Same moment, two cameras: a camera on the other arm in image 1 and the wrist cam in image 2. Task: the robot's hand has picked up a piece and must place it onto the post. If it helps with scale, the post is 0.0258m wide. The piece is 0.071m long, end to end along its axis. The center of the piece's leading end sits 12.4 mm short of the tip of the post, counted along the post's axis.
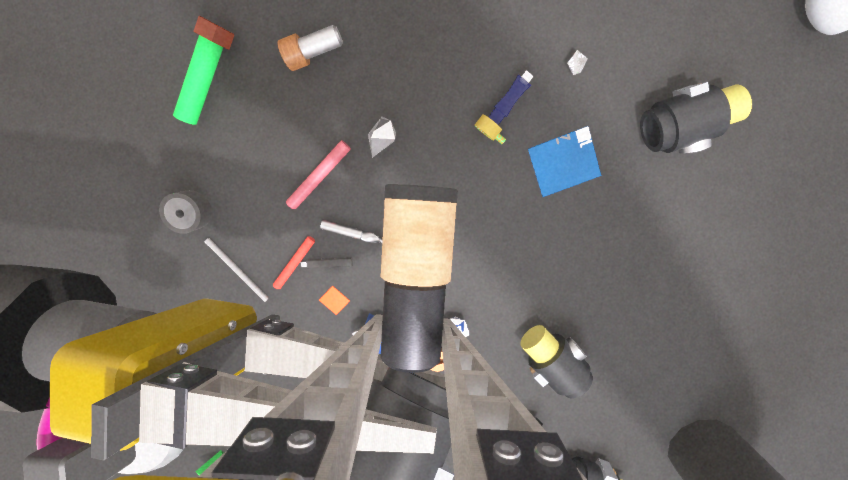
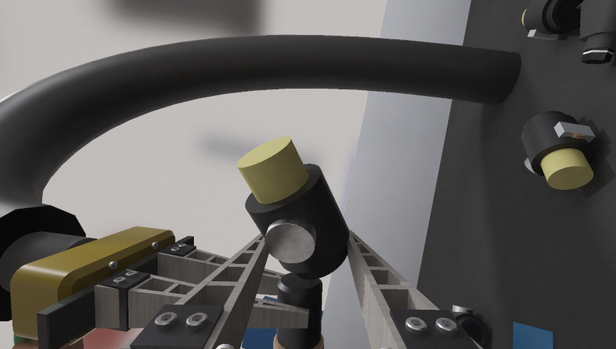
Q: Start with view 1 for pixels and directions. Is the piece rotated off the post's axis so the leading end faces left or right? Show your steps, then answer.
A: Leading end at [425, 379]
30 mm back along its center line: [396, 445]
If it were straight, that would be at [421, 440]
The difference has a component of 24.0 px left
At about 2.21 px/mm, that's 24.0 / 2.21 = 10.9 mm
Its tail end leans asin(10.9 / 30) = 21° that way, so its leading end points right
Answer: Right

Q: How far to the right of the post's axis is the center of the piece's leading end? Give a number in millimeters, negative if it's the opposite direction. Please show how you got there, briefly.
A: Leading end at [425, 379], post at [410, 361]
Gap along the axis ≈ 12.4 mm
Pushed straight on, it lands at [427, 353]
Its miss has a component of 16.3 px right
Scale that way ≈ 2.26 px/mm
Offset = 16.3 / 2.26 = 7.2 mm
Answer: 7.2

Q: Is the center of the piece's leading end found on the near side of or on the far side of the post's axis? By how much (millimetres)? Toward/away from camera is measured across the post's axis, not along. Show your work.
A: View 1: leading end at [425, 379], post at [410, 361]
View 2: leading end at [320, 255], post at [300, 279]
Let g be the gap along the axis, d the offset away from view 1's camera, and s the offset to the right in view 1
s ≈ 7.2 mm
In view 1 it looks 7.4 mm out along the axis: 0.92 g - 0.39 d + 0.01 s = 7.4
In view 2 it looks 11.6 mm across the axis (right is positive): 0.99 d + 0.17 s = 11.6
Solving: g = 12.4 mm, d = 10.5 mm
Answer: Far side, 10.5 mm

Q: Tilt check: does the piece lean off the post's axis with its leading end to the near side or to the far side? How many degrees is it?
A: Far side, 24°

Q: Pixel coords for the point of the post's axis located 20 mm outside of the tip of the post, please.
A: [407, 405]

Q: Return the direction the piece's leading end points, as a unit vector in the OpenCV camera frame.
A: [0.42, -0.86, 0.28]

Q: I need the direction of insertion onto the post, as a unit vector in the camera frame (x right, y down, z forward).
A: [0.07, -0.99, -0.11]

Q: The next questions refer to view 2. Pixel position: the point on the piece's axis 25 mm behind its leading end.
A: [302, 222]

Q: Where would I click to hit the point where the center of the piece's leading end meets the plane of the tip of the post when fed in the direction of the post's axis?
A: [319, 275]
